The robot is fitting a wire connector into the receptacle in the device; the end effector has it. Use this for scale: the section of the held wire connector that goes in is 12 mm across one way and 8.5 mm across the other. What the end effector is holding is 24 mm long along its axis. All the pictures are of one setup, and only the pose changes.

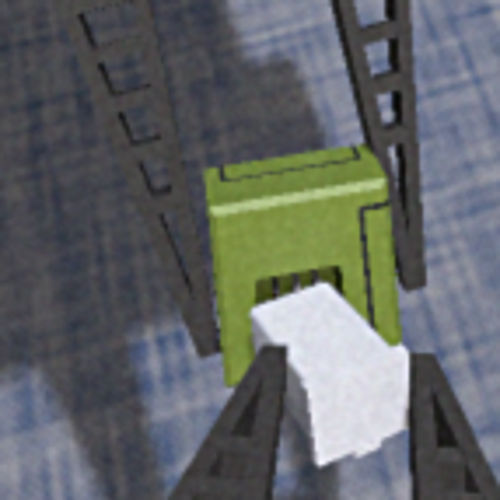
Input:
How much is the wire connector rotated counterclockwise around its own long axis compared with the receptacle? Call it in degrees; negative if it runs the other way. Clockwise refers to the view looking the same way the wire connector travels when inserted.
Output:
+2
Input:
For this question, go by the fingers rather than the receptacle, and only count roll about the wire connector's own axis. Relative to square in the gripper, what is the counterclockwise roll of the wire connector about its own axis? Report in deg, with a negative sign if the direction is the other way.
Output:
+11
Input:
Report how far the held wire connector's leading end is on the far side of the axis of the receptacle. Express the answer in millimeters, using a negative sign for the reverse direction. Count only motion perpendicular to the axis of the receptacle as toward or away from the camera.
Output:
+1
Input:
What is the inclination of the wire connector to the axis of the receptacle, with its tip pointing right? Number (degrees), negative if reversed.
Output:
-14
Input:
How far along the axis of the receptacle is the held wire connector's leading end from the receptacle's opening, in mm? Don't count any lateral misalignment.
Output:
3 mm

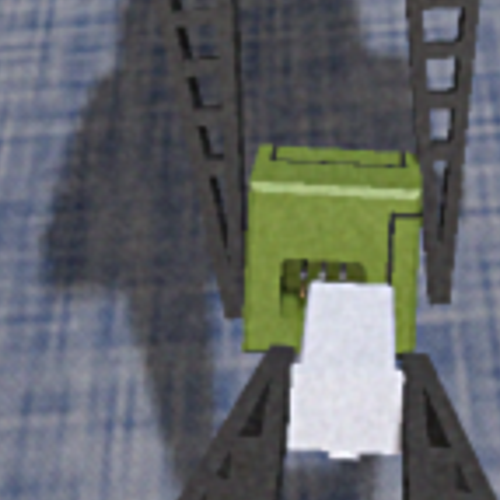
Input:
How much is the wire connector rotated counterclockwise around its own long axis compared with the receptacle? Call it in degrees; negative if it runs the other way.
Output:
0
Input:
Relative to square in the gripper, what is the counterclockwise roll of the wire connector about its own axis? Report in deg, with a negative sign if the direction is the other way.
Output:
0
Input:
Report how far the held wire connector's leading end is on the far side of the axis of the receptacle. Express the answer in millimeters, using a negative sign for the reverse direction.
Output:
-2
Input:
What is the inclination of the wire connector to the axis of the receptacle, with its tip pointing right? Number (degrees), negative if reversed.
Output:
0
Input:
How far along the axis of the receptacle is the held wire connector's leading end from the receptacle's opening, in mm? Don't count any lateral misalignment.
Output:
9 mm

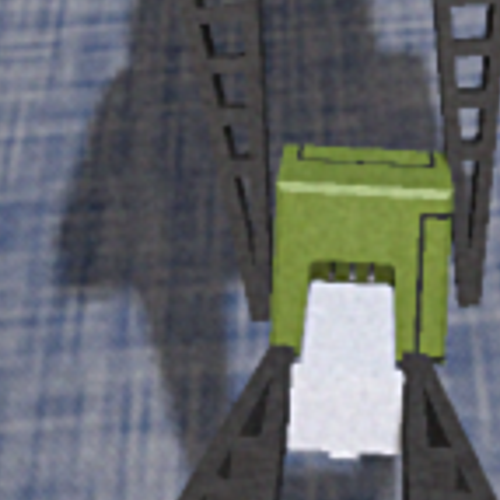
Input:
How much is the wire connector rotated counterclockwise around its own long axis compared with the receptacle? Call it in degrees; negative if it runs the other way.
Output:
0
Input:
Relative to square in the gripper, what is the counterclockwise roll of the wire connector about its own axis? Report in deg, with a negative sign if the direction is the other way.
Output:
0
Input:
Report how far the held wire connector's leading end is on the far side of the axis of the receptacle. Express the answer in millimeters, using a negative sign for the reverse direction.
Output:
0
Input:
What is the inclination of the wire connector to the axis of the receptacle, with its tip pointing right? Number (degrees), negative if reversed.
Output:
0
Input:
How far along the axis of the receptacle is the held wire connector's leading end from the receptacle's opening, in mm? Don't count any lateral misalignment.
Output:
6 mm

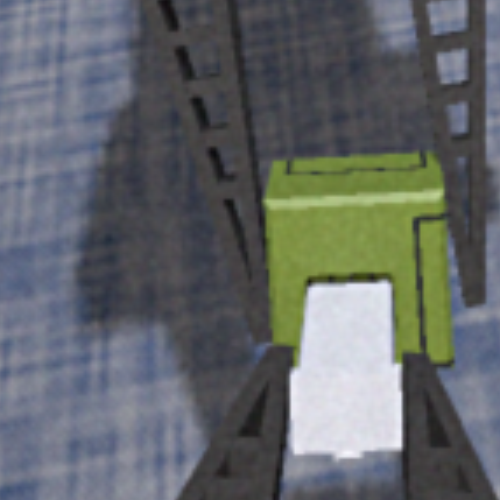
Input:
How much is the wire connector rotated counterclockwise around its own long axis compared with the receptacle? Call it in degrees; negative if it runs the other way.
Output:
0
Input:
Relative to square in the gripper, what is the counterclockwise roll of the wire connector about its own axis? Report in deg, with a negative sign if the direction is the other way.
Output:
+6
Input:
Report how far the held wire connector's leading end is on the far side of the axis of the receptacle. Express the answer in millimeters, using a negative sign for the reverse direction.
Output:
0
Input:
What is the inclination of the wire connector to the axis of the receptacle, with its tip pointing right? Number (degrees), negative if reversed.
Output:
0
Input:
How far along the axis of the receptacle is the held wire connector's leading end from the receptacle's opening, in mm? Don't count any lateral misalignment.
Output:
2 mm

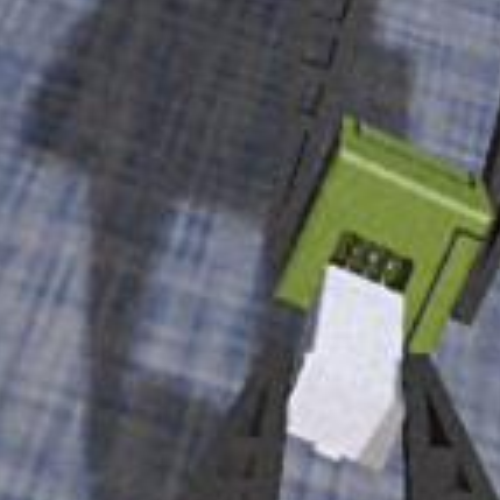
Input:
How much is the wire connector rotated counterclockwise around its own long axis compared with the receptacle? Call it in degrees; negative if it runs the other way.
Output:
+2
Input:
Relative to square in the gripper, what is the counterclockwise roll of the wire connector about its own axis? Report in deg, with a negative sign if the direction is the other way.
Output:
-20
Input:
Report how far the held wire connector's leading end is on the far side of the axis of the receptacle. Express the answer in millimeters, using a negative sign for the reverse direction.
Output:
-3
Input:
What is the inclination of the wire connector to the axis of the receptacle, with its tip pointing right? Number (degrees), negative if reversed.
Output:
+2
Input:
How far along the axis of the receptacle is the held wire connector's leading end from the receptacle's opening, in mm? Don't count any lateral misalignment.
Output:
16 mm

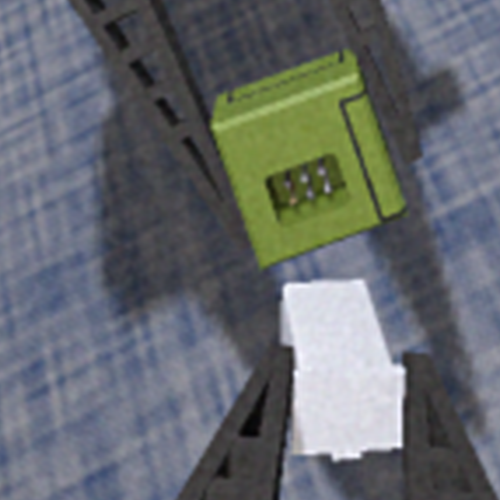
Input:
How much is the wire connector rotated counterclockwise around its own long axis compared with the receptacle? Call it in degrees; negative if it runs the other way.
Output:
-21
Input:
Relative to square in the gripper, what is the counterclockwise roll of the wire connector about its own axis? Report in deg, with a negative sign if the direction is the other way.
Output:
+1
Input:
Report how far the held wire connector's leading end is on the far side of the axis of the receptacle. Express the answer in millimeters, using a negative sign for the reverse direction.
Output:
+6
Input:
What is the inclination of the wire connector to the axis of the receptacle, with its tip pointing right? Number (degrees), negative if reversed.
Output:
-6
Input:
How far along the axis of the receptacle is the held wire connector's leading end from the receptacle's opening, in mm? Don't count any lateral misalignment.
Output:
28 mm

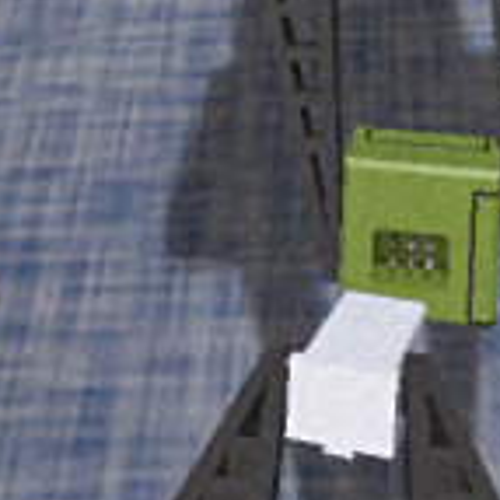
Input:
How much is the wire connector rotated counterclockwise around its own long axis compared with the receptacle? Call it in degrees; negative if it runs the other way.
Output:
0
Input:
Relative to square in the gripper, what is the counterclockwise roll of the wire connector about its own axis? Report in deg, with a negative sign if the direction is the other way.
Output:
-1
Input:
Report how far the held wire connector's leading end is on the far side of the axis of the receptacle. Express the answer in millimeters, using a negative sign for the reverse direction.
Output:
-2
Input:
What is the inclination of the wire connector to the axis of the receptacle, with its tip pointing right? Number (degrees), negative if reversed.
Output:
+8
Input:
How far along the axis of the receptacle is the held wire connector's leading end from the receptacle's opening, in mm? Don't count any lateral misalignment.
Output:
27 mm

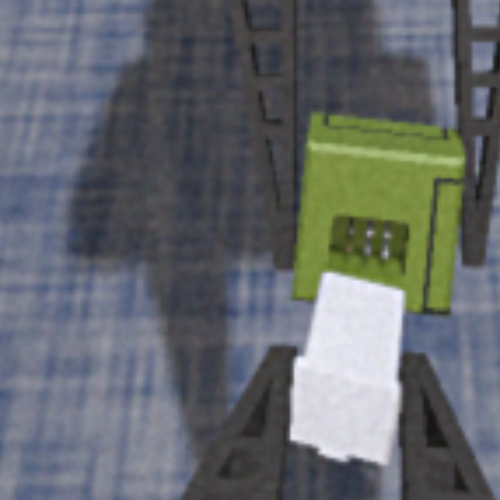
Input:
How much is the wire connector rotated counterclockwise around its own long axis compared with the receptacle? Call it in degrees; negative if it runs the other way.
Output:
-6
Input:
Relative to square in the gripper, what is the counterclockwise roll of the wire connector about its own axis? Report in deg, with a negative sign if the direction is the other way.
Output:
-9
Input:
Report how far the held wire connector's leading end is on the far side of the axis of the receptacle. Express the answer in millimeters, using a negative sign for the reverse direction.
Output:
-1
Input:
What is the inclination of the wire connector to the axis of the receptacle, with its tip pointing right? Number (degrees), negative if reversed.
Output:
+4
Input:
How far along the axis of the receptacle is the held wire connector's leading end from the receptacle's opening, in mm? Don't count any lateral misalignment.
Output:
23 mm
